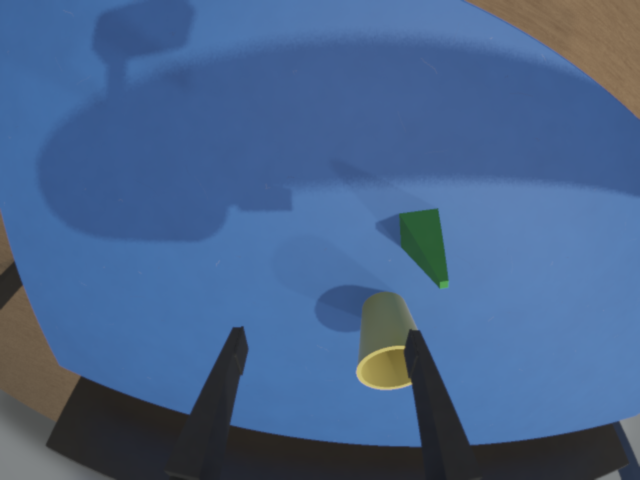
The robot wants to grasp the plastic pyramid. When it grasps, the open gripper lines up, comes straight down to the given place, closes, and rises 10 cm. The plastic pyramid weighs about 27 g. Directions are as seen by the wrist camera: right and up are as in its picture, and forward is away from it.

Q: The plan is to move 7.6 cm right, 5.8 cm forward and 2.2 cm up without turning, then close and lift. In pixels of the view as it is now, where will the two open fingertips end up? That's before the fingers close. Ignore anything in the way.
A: [391, 275] and [492, 274]

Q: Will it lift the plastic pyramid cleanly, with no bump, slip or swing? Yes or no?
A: Yes
